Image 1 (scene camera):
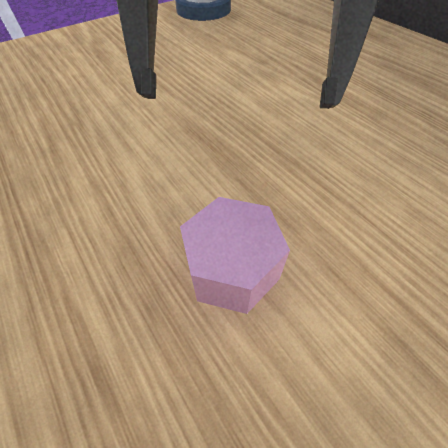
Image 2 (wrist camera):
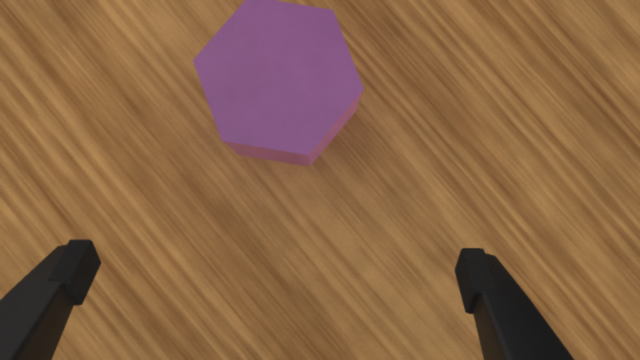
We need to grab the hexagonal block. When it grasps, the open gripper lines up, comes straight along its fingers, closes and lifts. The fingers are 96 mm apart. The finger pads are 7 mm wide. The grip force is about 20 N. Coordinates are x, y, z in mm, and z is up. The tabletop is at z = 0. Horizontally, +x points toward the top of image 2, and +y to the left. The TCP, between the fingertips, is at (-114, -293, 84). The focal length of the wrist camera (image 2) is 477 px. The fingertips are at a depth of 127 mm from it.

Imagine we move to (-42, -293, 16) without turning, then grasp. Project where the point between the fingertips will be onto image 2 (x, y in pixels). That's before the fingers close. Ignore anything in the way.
(292, 70)

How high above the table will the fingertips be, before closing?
16 mm

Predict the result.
It's held firmly, and lifts cleanly.
